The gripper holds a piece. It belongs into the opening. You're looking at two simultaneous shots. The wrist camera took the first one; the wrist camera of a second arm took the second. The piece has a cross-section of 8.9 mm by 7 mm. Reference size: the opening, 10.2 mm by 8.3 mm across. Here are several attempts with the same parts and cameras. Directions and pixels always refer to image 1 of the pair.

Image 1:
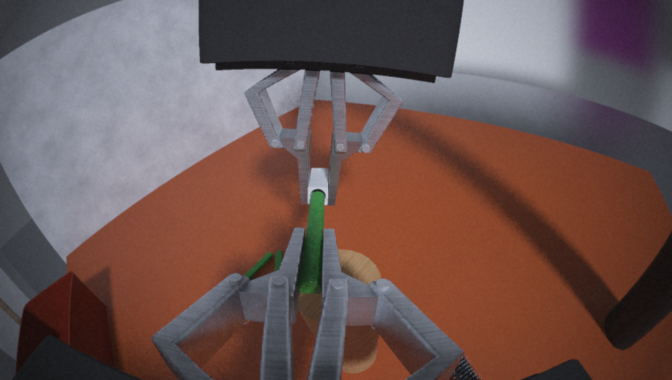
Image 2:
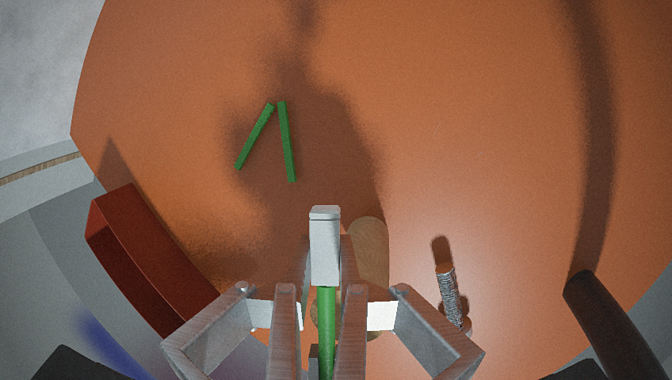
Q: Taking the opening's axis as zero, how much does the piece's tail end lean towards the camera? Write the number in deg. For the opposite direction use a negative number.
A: 0
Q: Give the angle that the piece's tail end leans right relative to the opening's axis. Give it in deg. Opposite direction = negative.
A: 0
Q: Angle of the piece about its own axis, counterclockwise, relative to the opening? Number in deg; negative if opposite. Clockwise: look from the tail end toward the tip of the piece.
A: 0
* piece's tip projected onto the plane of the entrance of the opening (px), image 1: (317, 196)
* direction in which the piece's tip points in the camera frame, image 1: [-0.02, -0.41, 0.91]

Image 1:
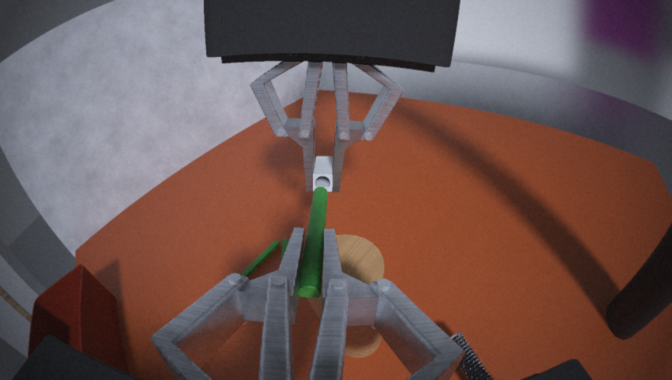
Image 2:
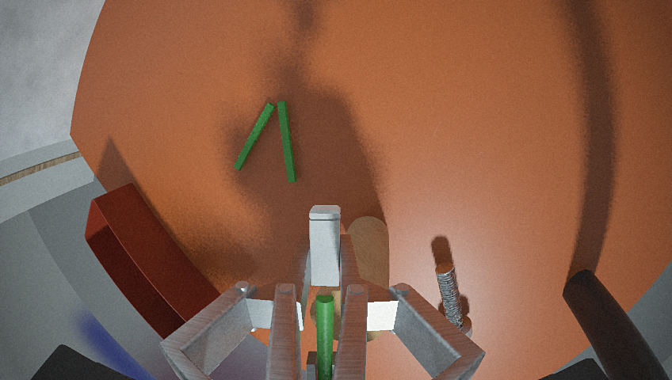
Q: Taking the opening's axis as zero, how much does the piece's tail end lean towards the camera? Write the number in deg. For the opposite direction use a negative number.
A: -2
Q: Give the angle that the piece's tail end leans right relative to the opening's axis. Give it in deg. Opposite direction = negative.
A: -1
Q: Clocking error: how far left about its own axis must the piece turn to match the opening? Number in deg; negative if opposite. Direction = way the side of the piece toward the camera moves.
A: +1
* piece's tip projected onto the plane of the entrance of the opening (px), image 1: (321, 184)
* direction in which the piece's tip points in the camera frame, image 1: [0.01, -0.48, 0.88]

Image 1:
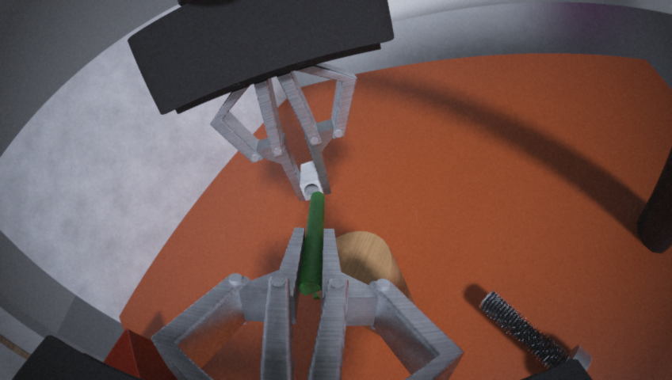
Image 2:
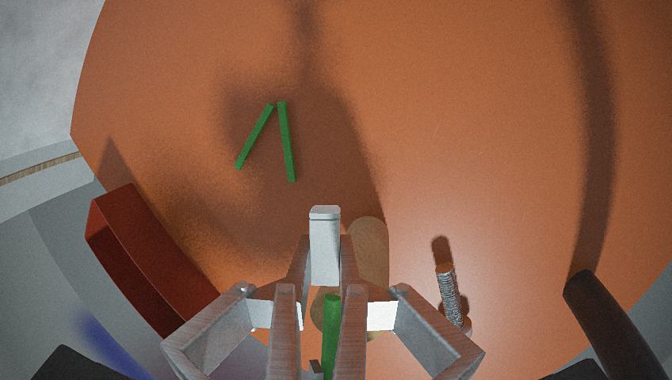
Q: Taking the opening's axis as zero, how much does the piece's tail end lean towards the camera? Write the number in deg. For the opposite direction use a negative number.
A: +4
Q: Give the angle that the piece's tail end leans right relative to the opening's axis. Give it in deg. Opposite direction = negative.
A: -4
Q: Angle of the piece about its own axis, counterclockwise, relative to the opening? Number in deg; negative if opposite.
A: +12
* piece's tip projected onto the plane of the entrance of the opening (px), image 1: (317, 189)
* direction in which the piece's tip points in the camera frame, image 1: [-0.02, -0.41, 0.91]

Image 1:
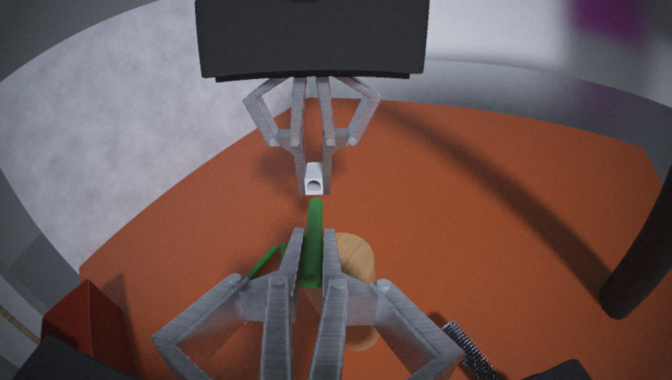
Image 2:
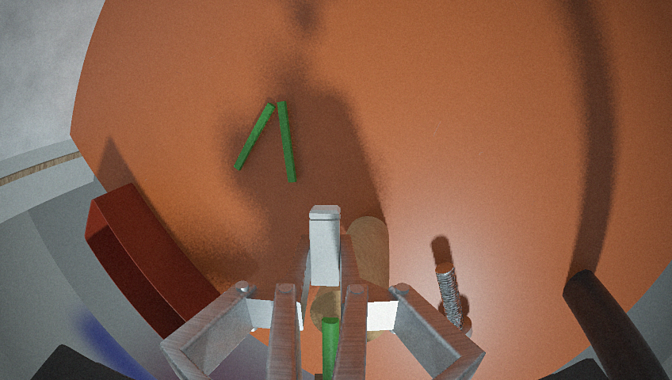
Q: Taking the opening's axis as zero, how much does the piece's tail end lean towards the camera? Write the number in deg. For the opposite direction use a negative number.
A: +6
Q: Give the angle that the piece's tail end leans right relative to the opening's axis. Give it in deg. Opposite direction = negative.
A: -1
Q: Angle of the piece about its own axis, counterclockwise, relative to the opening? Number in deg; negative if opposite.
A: -1
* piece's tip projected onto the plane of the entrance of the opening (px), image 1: (316, 187)
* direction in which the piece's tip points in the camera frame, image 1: [-0.05, -0.32, 0.95]
